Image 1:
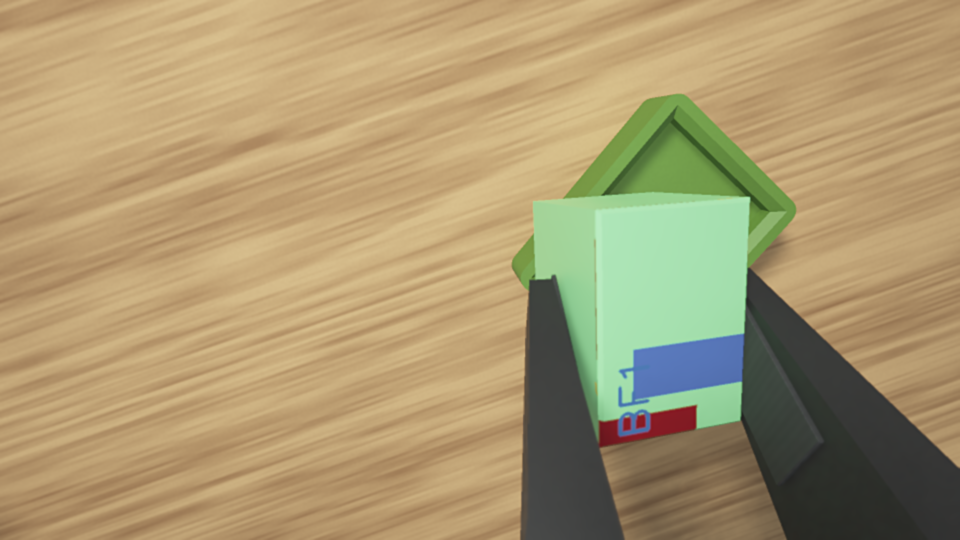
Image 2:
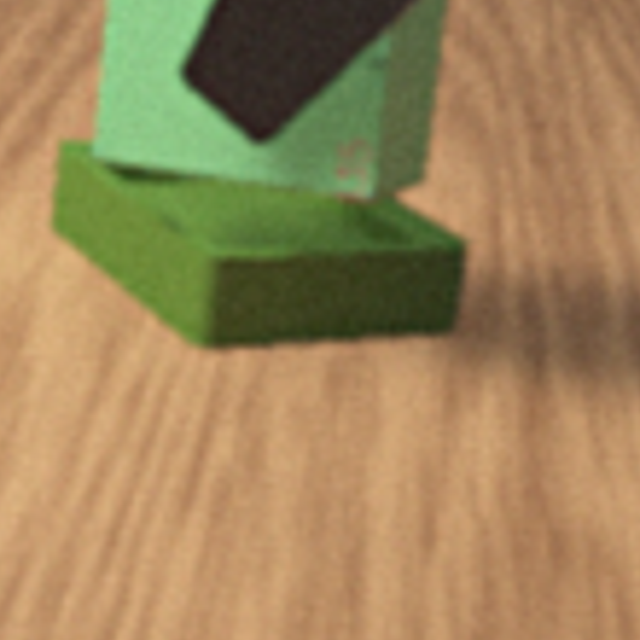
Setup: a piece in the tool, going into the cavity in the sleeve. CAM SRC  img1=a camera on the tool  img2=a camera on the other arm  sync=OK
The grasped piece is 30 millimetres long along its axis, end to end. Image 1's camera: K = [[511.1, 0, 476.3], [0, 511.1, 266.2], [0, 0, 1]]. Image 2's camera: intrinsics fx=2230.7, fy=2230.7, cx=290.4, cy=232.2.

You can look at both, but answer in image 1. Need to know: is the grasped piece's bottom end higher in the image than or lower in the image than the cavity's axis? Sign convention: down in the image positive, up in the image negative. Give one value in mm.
8
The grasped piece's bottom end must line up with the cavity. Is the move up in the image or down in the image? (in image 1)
up
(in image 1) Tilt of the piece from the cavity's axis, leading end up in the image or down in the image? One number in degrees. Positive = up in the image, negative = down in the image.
-4
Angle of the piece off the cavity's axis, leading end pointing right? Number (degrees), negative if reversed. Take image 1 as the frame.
-8
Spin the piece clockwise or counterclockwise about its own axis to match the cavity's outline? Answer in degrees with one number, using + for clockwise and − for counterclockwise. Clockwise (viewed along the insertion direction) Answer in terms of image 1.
42
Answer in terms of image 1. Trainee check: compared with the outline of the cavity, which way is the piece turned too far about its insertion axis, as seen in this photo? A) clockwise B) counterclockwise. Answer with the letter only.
B
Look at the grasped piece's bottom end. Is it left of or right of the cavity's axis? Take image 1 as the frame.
left
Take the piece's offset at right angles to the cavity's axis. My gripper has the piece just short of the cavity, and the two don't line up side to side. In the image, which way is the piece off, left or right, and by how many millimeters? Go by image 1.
Left, 18 mm
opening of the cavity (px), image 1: (659, 244)
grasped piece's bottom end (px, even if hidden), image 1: (594, 287)
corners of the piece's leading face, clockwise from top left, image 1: (534, 204), (648, 195), (647, 361), (541, 378)
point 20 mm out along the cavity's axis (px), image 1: (704, 265)
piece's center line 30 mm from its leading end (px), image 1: (676, 325)
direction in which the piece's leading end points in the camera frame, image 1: [-0.23, -0.17, 0.96]
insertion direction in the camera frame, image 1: [-0.10, -0.25, 0.96]
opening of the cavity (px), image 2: (257, 191)
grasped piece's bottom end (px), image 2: (262, 174)
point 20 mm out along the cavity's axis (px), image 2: (273, 62)
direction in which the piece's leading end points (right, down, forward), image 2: [-0.11, 0.98, 0.14]
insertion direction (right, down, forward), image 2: [-0.13, 0.95, 0.29]
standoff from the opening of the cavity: 8 mm
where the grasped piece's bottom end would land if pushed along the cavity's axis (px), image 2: (255, 229)
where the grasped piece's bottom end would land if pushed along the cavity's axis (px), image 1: (583, 277)
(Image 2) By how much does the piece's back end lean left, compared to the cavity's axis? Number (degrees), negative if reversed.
1
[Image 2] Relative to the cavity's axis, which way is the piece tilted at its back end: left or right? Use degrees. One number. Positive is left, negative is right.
1
